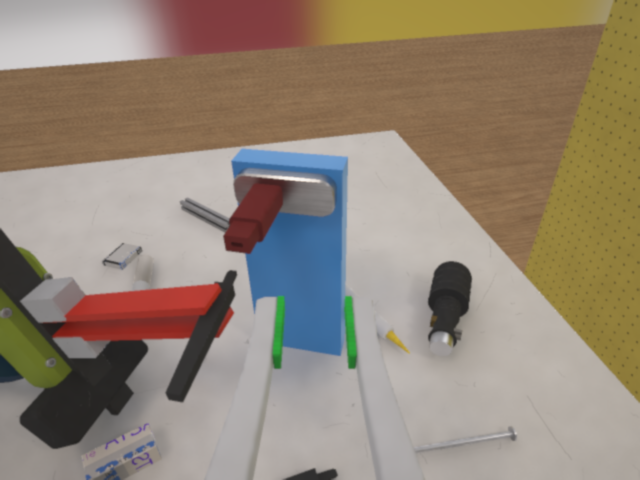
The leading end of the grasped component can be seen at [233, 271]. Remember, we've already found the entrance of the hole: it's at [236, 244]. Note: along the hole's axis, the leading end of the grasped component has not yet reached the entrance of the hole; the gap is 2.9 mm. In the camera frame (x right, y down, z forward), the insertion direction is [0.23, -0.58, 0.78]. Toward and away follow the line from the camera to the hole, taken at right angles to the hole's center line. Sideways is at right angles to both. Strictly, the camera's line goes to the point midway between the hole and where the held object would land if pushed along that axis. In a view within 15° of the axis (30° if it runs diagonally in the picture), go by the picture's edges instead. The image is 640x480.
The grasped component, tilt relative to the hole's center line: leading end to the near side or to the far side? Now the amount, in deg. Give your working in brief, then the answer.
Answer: If it were straight, the grasped component would be seen about 47° from end-on
It's seen about 50° from end-on
Its rear end leans 50 - 47 = 3° to the far side, so its leading end points to the near side
Final answer: near side, 3 deg
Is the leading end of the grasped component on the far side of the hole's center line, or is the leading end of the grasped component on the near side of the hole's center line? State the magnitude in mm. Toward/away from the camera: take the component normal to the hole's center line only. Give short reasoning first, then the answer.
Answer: Leading end at [233, 271], hole at [236, 244]
Gap along the axis ≈ 2.9 mm
Pushed straight in, it lands at [235, 267]
Its miss has a component of 19.9 px to the far side
Scale that way ≈ 1.62 px/mm
Offset = 19.9 / 1.62 = 12.3 mm
Final answer: far side, 12.3 mm
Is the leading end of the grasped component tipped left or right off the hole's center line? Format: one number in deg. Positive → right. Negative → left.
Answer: -4
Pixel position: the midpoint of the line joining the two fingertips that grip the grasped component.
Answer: [220, 310]
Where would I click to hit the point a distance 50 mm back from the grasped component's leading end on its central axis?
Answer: [188, 367]
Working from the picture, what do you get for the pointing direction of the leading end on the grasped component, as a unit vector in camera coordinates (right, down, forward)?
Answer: [0.19, -0.65, 0.73]
